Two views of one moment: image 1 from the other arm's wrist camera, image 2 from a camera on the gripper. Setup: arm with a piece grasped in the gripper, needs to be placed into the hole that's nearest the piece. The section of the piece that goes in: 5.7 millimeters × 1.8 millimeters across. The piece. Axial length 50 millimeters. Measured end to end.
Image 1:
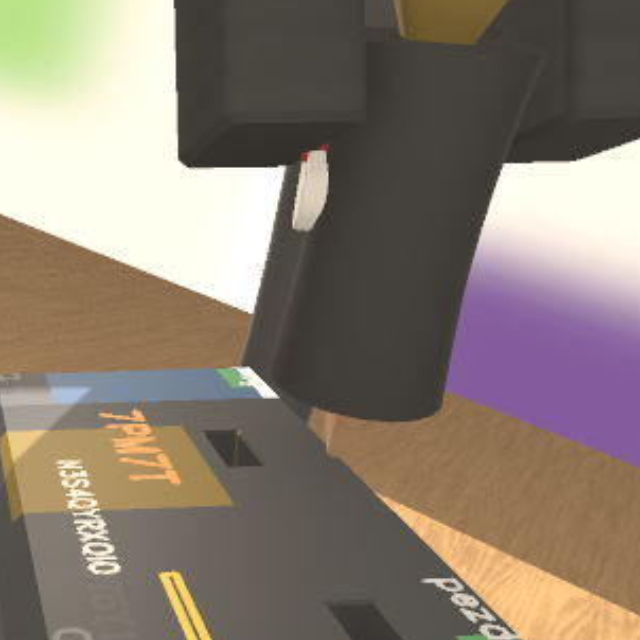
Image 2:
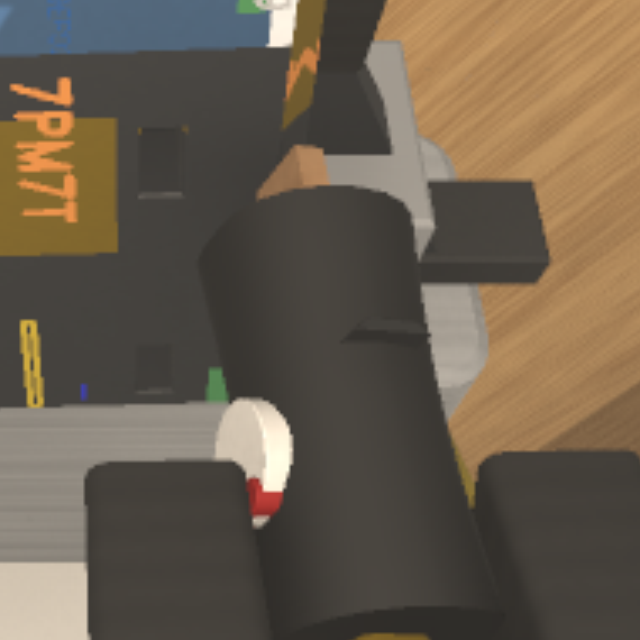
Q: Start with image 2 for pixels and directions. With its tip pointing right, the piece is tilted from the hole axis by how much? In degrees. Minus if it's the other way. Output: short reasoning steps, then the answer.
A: Tip at (288, 169)
20 mm back along its center line: (348, 487)
If it were straight, that would be at (334, 470)
The difference has a component of 13.6 px right
At about 19.16 px/mm, that's 13.6 / 19.16 = 0.7 mm
Its back end leans asin(0.7 / 20) = 2° that way, so its tip points left
Answer: -2

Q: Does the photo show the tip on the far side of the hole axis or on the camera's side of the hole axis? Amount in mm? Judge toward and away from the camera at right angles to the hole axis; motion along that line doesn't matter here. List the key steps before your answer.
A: Image 2: tip at (288, 169), hole at (161, 163)
Image 1: tip at (337, 440), hole at (233, 447)
Let g be the gap along the axis, d the offset away from image 2's camera, and s the offset to the right in image 2
s ≈ 7.7 mm
In image 2 it looks 1.0 mm out along the axis: 0.78 g + 0.62 d - 0.03 s = 1.0
In image 1 it looks 1.3 mm out along the axis: 0.92 g - 0.35 d + 0.17 s = 1.3
Solving: g = 0.5 mm, d = 1.4 mm
Answer: Far side, 1.4 mm

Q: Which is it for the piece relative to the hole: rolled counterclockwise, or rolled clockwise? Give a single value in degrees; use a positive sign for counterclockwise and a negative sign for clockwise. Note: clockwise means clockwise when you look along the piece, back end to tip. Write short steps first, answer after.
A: Across its tip, its midline runs from (275, 168) to (301, 171)
Matched to the hole, that would run from (274, 170) to (303, 168)
So it's rolled about 19° clockwise
Answer: -19

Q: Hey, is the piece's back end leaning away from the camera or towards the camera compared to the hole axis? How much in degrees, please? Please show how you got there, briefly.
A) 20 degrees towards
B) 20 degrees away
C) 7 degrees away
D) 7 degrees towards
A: Tip at (288, 169)
20 mm back along its center line: (348, 487)
If it were straight, that would be at (334, 470)
The difference has a component of 21.3 px away from the camera
At about 8.71 px/mm, that's 21.3 / 8.71 = 2.4 mm
Its back end leans asin(2.4 / 20) = 7° that way, so its tip points towards the camera
Answer: C

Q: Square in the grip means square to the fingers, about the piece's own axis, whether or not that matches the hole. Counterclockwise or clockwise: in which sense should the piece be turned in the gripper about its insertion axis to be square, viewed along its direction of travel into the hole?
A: Counterclockwise

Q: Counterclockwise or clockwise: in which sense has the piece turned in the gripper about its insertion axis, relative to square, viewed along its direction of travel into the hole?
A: Clockwise
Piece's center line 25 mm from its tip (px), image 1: (422, 93)
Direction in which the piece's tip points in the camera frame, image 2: [-0.06, -0.81, 0.58]
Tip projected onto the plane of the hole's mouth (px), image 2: (287, 163)
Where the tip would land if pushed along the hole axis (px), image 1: (336, 446)

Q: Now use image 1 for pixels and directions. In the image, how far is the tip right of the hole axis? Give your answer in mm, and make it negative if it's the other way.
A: 7.4
